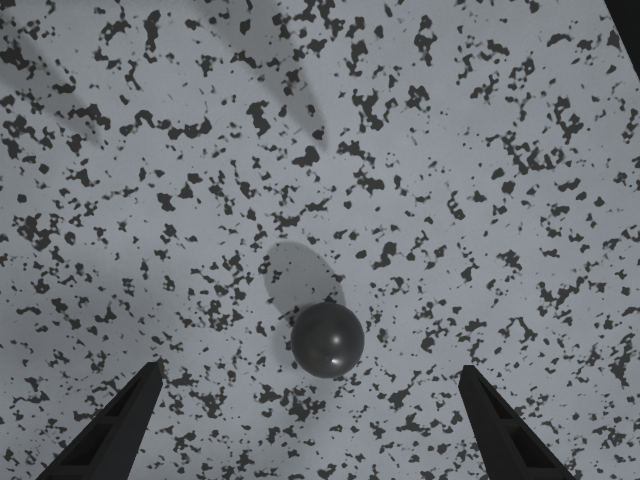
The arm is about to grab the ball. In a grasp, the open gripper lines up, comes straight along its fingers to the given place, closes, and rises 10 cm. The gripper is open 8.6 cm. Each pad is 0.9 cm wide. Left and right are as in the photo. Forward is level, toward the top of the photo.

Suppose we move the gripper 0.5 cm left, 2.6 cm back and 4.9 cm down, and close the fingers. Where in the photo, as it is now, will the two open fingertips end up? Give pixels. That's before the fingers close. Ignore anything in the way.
(200, 363) and (401, 365)

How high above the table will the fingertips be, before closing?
1.5 cm

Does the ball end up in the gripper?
No.

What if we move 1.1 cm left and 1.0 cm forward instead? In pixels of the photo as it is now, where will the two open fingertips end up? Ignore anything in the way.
(116, 343) and (423, 346)

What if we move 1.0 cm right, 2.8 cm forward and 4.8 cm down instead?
(228, 238) and (447, 241)
